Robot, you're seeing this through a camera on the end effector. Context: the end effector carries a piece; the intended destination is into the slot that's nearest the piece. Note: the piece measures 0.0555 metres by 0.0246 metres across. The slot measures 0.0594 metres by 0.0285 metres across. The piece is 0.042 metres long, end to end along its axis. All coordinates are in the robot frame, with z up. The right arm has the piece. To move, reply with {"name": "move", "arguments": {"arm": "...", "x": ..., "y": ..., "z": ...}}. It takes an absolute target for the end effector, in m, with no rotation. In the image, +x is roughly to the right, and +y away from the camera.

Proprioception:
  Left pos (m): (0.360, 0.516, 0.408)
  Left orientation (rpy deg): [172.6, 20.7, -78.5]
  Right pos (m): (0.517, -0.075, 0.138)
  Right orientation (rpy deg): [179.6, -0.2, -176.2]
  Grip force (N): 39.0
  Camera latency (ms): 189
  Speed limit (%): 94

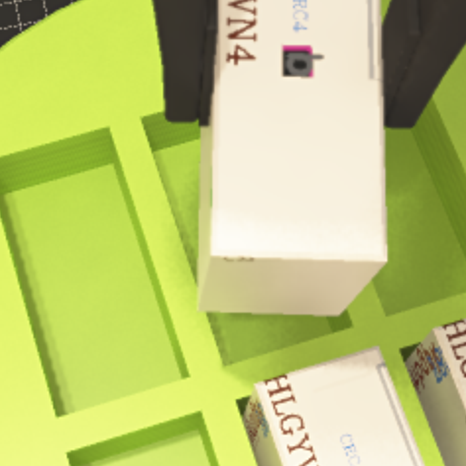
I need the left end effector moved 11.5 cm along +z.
{"name": "move", "arguments": {"arm": "left", "x": 0.360, "y": 0.516, "z": 0.523}}
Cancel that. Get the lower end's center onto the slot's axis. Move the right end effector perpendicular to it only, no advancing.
{"name": "move", "arguments": {"arm": "right", "x": 0.515, "y": -0.070, "z": 0.138}}
